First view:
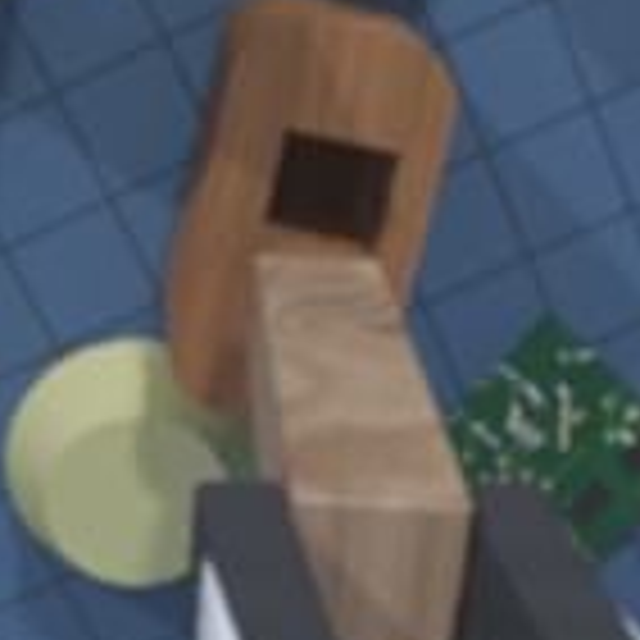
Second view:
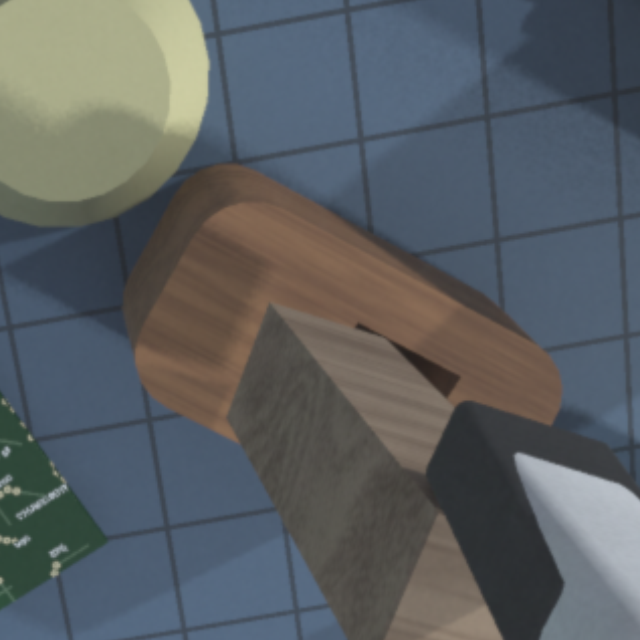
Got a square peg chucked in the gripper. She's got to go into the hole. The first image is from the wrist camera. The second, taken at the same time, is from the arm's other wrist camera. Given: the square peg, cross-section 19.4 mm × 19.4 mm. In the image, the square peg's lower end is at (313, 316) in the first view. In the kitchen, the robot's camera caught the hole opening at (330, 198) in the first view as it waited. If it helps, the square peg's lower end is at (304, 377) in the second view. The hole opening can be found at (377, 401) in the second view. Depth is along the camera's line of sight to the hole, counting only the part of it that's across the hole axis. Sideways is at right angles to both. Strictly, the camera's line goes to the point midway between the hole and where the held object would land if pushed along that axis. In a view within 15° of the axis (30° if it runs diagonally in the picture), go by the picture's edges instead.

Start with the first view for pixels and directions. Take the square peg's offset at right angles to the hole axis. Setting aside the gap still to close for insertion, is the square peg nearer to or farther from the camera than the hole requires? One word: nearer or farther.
farther
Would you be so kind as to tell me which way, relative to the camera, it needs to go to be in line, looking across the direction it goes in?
Toward the camera
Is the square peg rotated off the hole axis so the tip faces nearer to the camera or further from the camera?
further
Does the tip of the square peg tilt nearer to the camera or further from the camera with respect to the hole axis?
further
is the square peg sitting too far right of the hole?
no
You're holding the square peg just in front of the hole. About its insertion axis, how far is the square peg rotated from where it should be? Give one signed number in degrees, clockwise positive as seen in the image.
-9.7°
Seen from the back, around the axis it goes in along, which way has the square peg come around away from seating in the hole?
Counterclockwise
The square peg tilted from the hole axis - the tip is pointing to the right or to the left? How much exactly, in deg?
right, 1.5°
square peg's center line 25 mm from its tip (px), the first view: (325, 370)
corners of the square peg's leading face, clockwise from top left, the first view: (258, 256), (375, 263), (365, 374), (251, 368)
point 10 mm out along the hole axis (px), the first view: (338, 216)
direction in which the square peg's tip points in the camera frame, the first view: [0.11, -0.41, 0.90]
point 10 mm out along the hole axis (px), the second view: (390, 421)
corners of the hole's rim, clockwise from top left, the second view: (357, 322), (461, 376), (396, 477), (294, 426)
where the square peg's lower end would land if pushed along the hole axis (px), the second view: (292, 355)
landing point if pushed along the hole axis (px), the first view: (304, 291)
